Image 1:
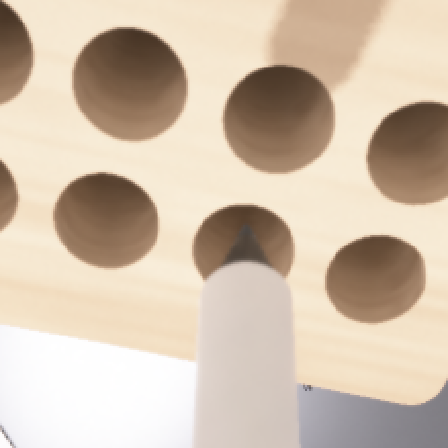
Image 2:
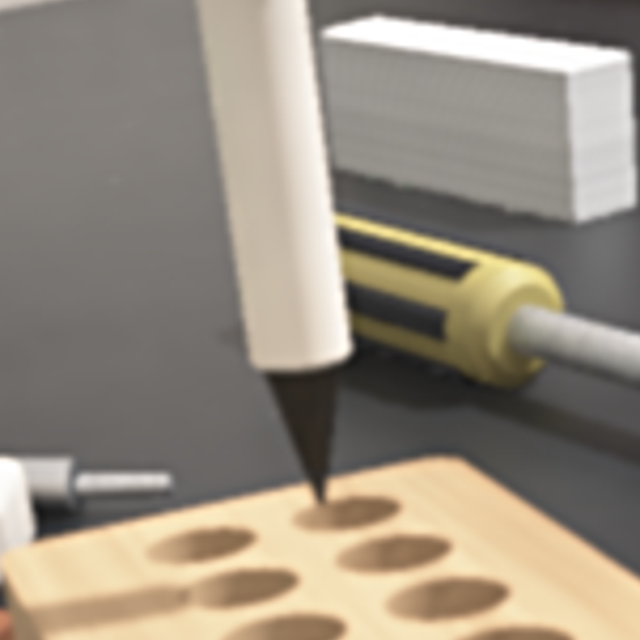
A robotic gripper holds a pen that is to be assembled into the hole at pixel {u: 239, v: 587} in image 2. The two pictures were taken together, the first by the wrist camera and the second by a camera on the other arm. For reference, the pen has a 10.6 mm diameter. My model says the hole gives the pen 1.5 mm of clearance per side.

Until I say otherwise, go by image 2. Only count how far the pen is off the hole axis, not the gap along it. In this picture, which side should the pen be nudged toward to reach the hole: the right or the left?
It should be nudged toward the left.
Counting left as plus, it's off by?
-10.3 mm
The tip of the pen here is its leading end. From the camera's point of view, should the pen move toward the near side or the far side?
Toward the near side.
